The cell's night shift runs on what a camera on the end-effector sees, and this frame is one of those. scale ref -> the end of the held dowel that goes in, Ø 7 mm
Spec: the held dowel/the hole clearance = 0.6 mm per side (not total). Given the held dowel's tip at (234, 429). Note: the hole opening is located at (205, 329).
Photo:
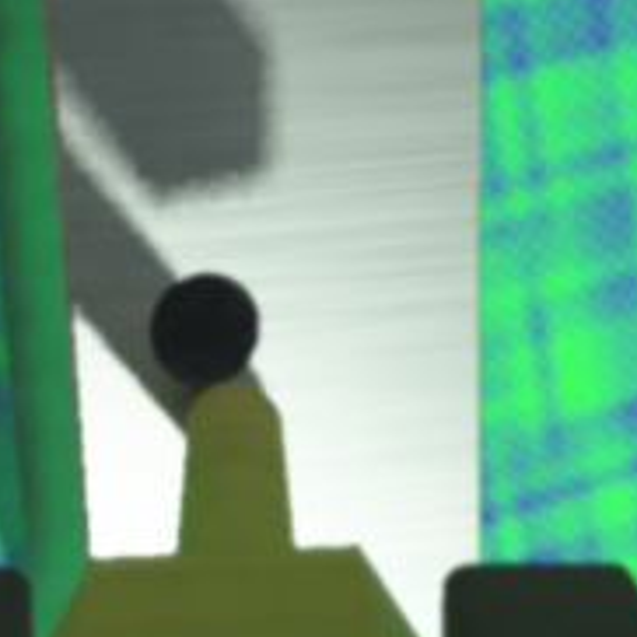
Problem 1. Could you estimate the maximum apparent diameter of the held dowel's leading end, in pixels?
98
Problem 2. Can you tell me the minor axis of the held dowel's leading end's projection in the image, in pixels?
94
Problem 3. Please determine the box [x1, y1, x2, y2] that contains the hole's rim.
[149, 271, 261, 387]
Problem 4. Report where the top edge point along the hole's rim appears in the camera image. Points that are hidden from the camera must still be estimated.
(205, 271)
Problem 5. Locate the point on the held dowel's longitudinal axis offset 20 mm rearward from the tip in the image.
(235, 516)
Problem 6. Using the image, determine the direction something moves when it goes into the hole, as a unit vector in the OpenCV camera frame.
[-0.29, -0.31, 0.91]
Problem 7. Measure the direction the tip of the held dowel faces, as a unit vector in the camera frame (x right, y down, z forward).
[0.00, -0.33, 0.94]
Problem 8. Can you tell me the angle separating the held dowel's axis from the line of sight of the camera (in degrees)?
15
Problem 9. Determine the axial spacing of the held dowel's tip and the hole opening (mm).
2.1
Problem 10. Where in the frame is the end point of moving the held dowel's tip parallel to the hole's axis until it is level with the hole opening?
(226, 422)
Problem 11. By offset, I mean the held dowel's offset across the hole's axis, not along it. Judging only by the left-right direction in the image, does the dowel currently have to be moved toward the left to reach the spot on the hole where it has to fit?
Yes
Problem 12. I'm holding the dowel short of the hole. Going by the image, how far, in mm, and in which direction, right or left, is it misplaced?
1.5 mm, right
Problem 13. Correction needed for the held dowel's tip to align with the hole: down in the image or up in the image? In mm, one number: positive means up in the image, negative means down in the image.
6.9
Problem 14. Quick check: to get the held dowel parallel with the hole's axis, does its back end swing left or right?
right
